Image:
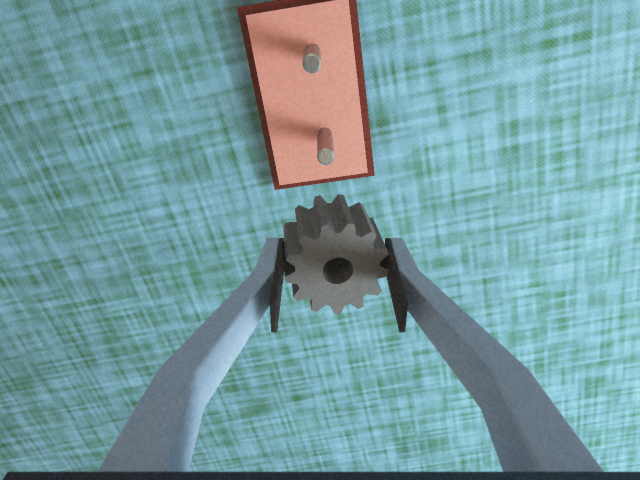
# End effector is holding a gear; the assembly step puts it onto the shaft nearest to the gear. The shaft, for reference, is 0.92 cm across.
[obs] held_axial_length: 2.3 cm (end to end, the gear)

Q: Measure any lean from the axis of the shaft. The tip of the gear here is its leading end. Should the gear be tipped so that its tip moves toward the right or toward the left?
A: Its tip should move toward the right.
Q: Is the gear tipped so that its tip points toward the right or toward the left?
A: Its tip points toward the left.
